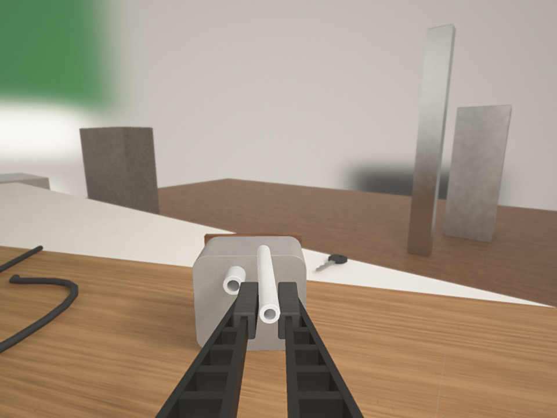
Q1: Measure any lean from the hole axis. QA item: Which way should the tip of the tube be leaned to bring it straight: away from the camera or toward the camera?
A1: The tip should be leaned 2.4° toward the camera.

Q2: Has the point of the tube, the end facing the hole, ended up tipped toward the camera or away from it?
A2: Away from it

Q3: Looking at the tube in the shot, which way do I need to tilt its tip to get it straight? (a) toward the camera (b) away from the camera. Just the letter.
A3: a

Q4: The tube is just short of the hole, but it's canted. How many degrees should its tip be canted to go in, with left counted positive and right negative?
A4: -3.0°

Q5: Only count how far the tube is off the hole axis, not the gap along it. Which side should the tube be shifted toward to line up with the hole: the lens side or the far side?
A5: the far side

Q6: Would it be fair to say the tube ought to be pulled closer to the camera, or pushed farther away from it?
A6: pushed

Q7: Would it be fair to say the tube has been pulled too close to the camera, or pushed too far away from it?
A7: pulled

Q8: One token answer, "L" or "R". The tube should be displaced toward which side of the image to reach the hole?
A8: L
